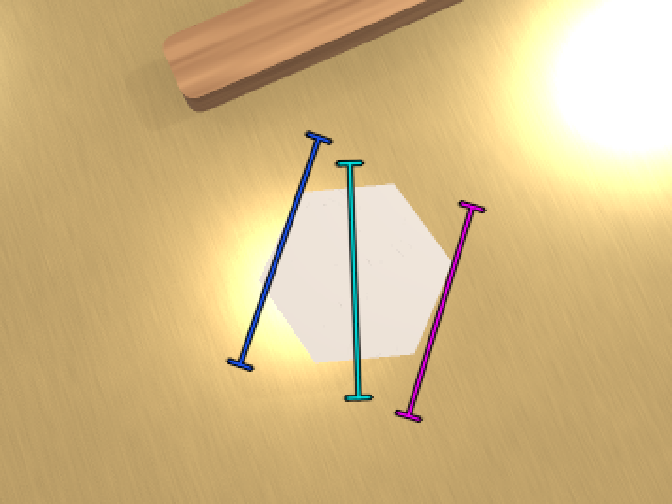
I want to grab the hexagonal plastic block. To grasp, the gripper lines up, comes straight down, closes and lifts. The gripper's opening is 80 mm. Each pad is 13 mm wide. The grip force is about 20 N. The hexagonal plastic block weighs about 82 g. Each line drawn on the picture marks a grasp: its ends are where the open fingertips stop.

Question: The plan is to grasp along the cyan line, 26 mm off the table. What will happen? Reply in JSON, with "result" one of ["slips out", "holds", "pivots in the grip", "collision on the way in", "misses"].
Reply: {"result": "holds"}
